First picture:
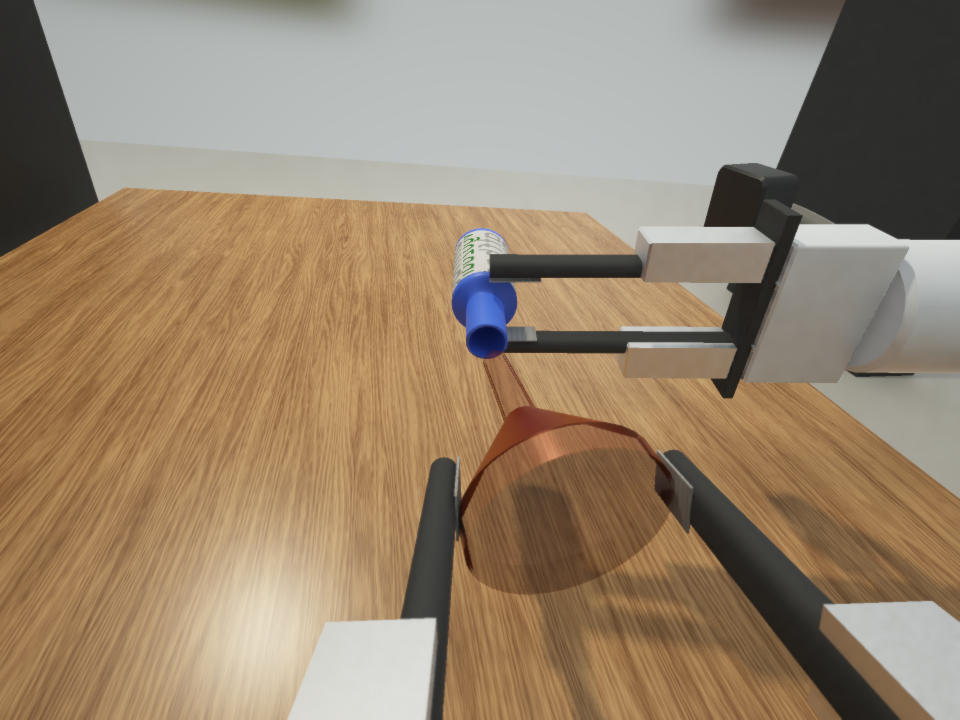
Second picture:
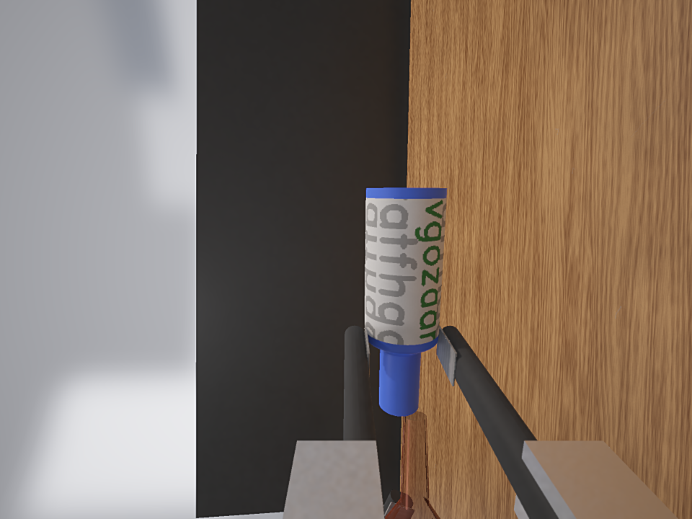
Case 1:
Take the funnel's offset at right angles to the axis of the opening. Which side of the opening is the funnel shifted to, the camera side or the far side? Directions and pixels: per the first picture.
The far side, 8 mm.
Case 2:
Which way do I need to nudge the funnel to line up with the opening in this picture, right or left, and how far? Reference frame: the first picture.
Left, 3 mm
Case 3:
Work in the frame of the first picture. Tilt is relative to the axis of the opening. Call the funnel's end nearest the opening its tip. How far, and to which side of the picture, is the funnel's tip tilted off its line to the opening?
12° to the left
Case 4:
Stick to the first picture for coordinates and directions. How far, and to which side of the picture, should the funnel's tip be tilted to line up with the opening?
12° to the right
